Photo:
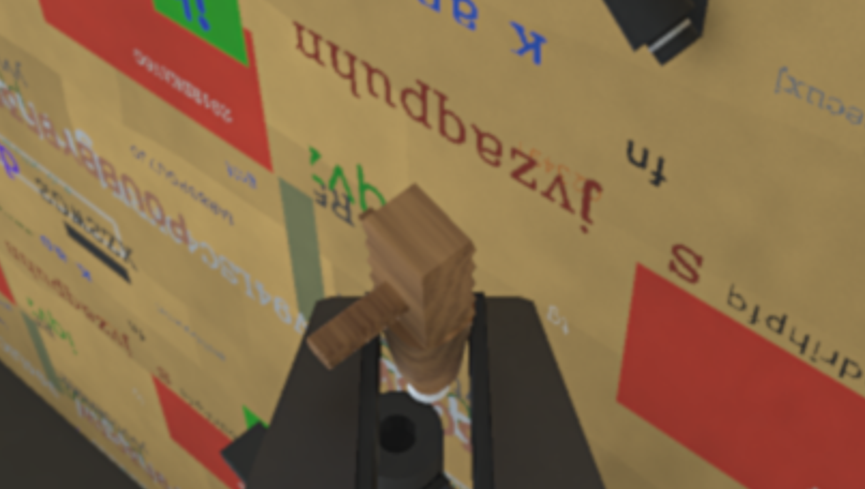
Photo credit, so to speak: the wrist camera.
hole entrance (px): [396, 433]
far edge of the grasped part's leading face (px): [427, 363]
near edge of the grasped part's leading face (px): [430, 402]
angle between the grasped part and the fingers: 73°
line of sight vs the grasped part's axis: 24°
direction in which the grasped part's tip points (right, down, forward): [0.05, 0.43, 0.90]
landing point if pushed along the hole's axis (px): [430, 425]
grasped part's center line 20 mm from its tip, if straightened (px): [425, 302]
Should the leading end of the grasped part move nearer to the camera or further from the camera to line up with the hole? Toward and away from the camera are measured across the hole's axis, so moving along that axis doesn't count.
nearer
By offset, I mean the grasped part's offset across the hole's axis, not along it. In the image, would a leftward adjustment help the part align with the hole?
Yes
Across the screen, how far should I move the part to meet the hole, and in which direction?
4 mm to the left
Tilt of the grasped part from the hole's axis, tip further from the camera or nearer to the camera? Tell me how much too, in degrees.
1° nearer
